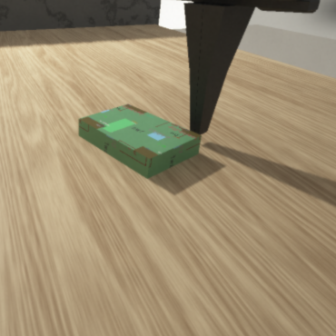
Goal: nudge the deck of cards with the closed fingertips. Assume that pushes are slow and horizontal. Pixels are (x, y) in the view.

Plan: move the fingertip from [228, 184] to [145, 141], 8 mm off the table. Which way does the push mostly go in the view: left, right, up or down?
left

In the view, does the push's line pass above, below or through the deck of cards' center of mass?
Through it

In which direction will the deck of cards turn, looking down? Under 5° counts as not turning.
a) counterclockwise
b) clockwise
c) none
c
